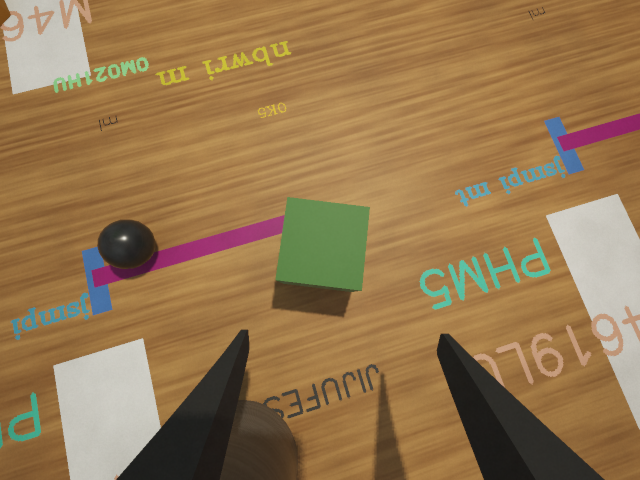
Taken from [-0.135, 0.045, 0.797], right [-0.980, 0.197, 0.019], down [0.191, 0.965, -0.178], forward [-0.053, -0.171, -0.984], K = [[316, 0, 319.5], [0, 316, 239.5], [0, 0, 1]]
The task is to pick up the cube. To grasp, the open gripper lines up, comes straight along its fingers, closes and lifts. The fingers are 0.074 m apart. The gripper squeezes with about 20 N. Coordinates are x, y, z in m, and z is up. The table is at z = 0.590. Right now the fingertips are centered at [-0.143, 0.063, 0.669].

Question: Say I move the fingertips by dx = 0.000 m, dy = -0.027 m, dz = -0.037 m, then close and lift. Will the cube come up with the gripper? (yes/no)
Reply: yes

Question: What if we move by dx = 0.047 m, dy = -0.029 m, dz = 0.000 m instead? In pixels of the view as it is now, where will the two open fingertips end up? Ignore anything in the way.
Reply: [119, 288] and [306, 293]

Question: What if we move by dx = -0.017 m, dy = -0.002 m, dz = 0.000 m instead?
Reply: [292, 322] and [479, 326]
